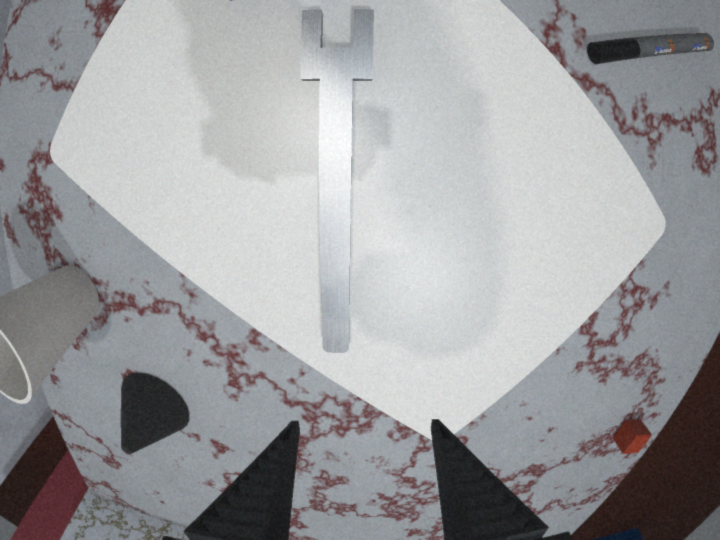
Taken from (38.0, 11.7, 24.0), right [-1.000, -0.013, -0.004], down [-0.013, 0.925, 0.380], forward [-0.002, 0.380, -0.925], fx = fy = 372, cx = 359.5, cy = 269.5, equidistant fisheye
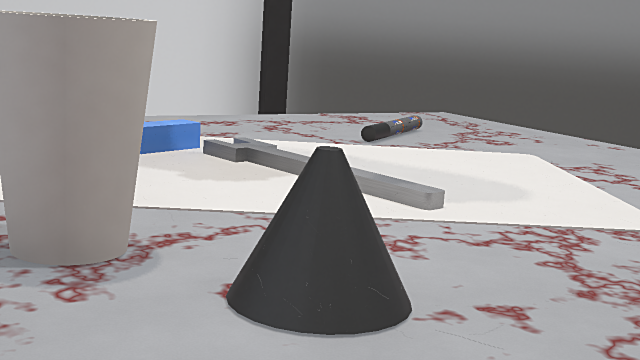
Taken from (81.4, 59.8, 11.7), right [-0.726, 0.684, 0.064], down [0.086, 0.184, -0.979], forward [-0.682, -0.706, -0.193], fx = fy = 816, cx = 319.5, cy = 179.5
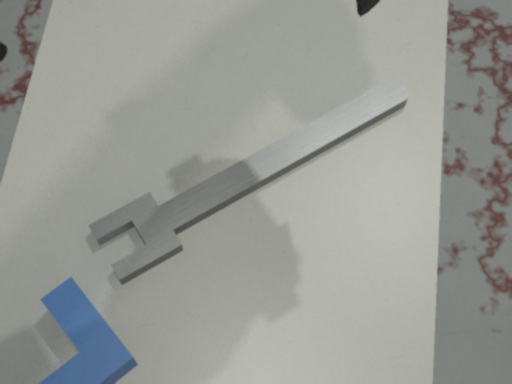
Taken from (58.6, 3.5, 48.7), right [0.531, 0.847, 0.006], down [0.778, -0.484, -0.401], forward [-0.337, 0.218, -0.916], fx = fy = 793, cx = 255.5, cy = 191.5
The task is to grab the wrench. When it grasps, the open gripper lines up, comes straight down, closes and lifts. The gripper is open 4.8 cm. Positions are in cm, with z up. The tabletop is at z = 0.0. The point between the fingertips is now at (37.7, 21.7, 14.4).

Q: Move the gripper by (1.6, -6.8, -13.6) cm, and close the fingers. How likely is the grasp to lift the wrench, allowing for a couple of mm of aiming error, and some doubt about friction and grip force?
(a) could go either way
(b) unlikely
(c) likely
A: c

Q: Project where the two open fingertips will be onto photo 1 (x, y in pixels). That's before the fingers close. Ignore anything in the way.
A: (301, 176) and (378, 174)

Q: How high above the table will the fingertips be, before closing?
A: 0.8 cm
